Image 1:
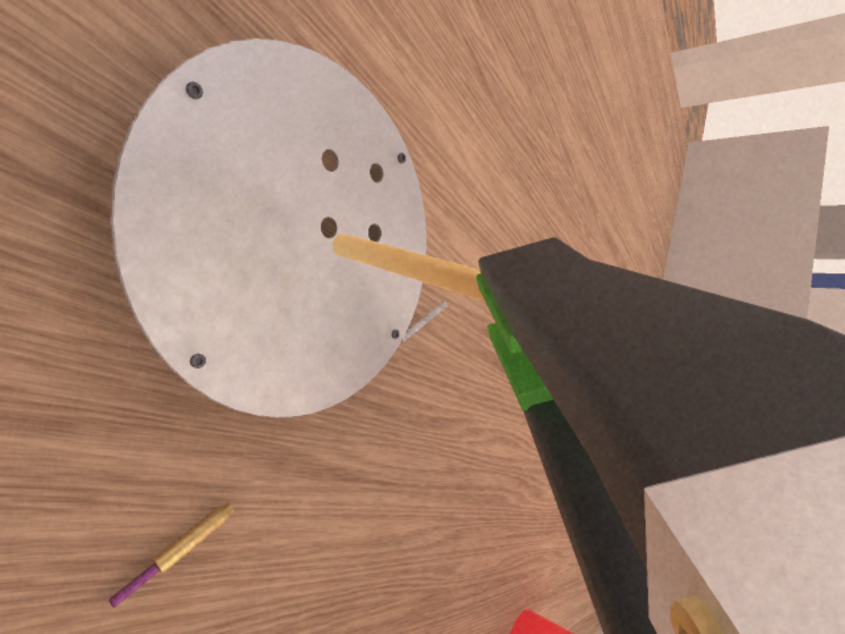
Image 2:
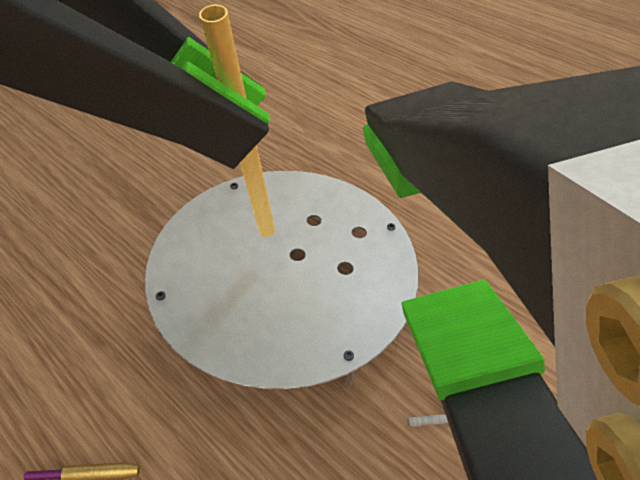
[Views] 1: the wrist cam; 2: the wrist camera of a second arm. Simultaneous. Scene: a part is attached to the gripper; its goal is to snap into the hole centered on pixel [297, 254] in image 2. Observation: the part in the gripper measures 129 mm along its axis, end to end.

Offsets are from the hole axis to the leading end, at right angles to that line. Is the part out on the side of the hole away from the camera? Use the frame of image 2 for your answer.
No
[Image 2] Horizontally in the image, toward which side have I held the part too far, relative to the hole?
The left.
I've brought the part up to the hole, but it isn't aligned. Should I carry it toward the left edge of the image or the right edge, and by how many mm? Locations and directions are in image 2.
The right edge, 16.6 mm
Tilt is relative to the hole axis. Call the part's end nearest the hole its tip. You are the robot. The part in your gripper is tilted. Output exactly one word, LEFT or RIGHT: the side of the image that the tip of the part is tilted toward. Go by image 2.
RIGHT
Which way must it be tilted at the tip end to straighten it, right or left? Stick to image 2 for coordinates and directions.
left
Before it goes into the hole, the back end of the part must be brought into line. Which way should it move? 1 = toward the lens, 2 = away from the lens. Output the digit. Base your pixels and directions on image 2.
2
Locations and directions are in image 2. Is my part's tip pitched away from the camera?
Yes.
